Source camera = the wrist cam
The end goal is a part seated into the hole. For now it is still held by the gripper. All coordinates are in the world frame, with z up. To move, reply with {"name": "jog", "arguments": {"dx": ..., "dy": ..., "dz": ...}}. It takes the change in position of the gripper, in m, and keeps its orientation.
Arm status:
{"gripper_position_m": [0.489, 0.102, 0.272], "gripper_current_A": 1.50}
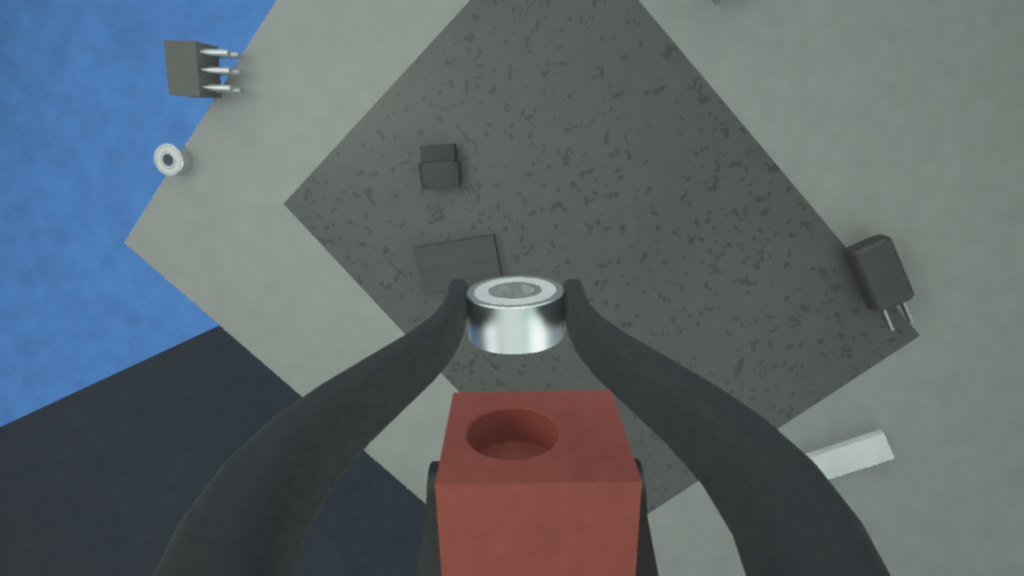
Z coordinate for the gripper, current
0.272 m
